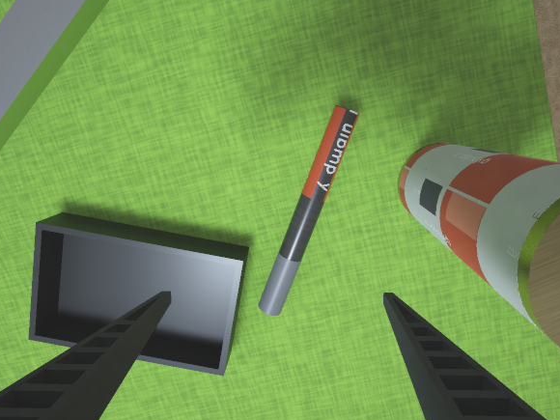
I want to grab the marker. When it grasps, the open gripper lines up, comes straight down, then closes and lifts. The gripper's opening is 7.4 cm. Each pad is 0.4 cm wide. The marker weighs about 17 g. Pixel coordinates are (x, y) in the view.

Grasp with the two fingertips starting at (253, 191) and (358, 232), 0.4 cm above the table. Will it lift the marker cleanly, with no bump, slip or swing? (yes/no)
yes
